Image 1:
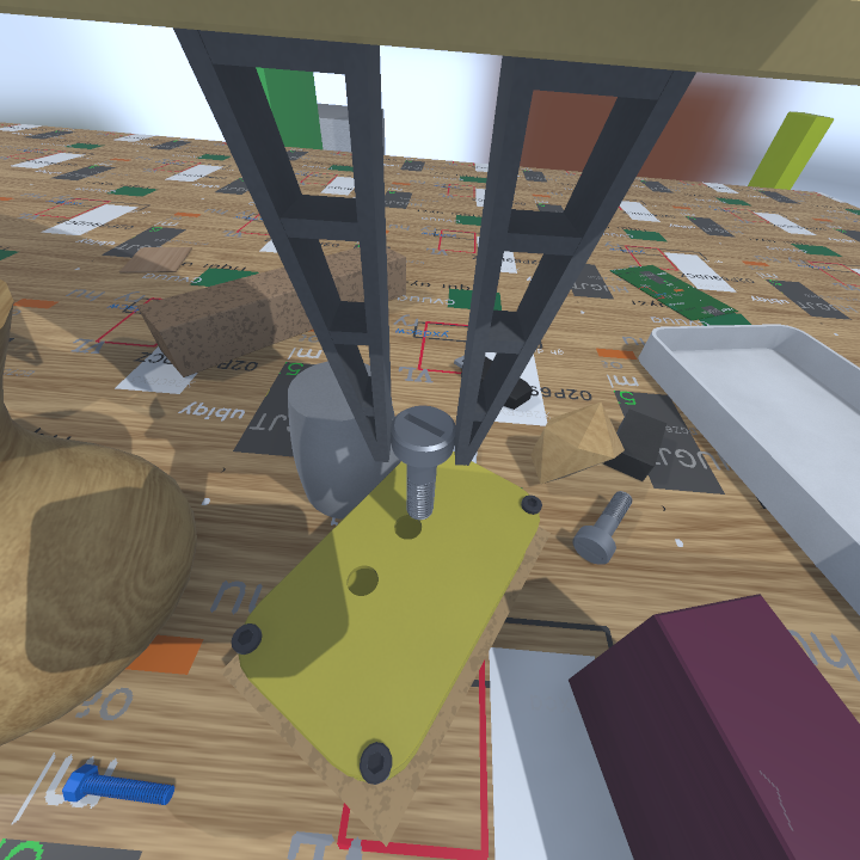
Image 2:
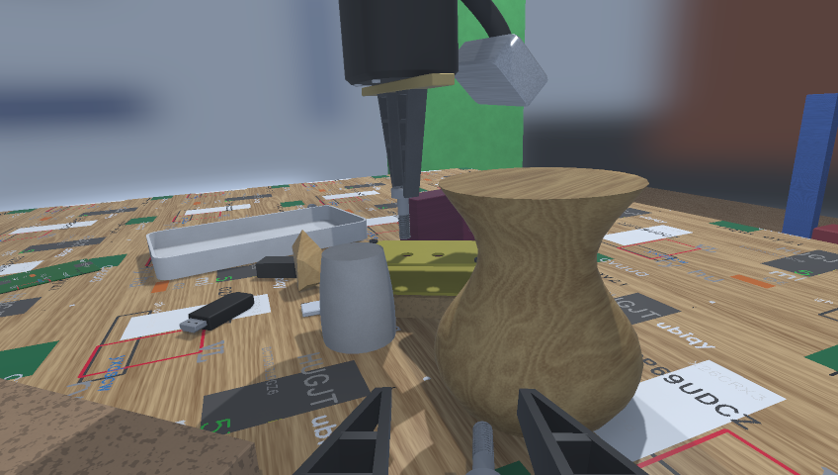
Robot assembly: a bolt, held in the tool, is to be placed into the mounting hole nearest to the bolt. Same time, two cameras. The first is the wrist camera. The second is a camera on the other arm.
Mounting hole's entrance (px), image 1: [408, 526]
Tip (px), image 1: [419, 509]
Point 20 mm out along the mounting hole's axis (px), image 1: [408, 489]
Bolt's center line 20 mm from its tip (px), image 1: [421, 466]
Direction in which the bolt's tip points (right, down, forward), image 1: [-0.06, 0.69, 0.72]
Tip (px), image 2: [404, 237]
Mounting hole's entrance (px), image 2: [407, 254]
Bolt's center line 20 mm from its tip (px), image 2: [403, 209]
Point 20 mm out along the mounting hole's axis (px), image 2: [405, 226]
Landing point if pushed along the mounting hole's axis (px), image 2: [405, 253]
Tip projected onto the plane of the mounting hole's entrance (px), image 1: [419, 528]
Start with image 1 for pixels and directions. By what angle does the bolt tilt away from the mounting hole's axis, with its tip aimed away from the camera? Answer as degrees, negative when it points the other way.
0
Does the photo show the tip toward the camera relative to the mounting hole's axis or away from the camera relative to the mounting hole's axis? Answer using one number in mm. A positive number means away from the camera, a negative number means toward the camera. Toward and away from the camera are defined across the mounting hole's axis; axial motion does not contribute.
-0.5
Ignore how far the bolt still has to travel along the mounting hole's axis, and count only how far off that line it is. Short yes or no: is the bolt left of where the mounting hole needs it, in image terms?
No
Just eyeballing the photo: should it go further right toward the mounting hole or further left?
It should go further left.
